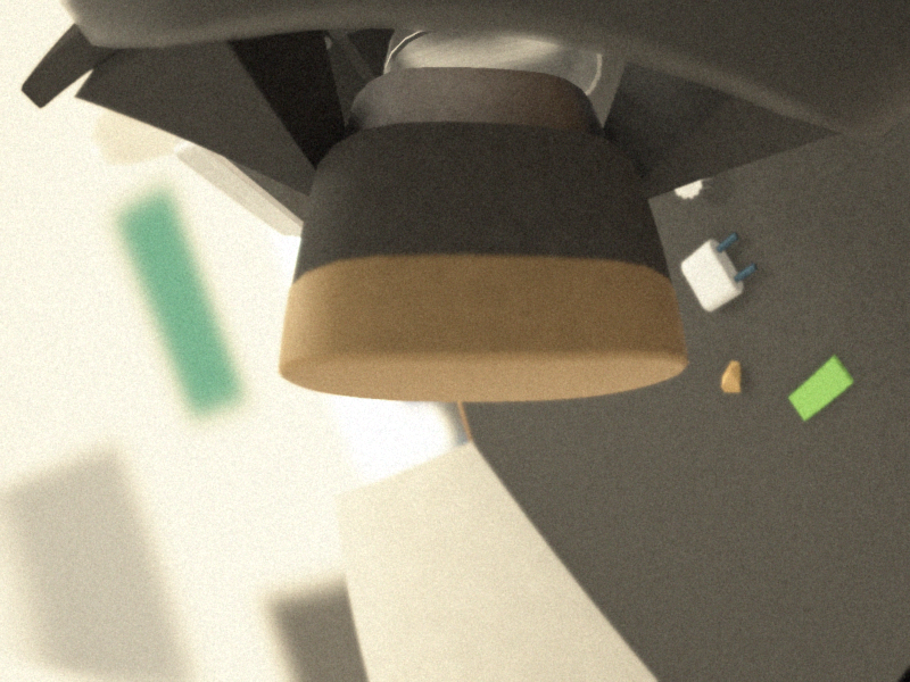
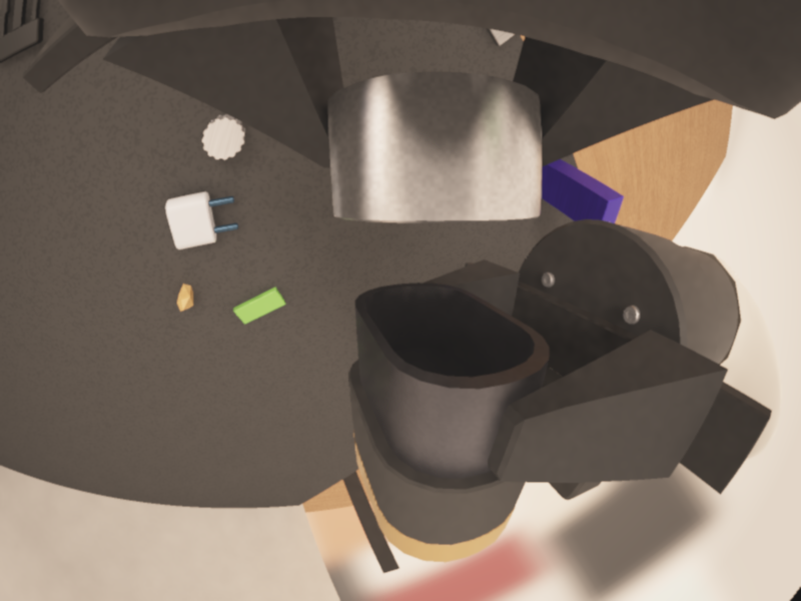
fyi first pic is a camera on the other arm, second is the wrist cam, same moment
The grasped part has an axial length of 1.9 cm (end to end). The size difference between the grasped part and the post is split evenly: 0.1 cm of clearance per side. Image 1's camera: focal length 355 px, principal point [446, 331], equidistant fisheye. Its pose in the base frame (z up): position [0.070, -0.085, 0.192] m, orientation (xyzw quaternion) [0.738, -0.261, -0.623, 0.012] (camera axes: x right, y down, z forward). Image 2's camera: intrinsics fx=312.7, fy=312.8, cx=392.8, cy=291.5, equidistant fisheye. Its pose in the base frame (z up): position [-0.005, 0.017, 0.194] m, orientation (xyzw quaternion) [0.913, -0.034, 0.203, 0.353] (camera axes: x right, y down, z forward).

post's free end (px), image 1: [474, 127]
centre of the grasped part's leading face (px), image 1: [495, 72]
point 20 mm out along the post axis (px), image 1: [470, 80]
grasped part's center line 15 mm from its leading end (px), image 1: [488, 49]
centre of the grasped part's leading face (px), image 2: [430, 204]
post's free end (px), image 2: [438, 317]
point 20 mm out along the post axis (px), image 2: [441, 222]
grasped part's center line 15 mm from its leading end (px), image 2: [429, 134]
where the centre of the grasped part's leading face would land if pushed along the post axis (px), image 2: [429, 307]
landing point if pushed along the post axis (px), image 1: [504, 127]
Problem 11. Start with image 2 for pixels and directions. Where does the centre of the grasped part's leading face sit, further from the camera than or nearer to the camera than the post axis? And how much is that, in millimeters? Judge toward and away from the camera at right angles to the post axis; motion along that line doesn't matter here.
further, 6.0 mm
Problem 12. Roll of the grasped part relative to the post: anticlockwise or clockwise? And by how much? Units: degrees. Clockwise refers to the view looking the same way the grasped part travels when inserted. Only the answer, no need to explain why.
clockwise, 20°
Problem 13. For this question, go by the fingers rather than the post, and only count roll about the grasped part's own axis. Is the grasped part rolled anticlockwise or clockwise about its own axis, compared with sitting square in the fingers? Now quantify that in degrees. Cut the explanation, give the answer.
0°
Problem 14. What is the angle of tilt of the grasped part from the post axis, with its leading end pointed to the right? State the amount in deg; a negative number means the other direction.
1
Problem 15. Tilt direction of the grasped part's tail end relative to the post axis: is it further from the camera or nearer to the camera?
nearer
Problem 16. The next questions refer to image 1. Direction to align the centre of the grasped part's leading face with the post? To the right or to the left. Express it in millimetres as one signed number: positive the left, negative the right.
6.4
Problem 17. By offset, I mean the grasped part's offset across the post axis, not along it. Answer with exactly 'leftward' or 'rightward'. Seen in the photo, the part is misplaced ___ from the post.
rightward
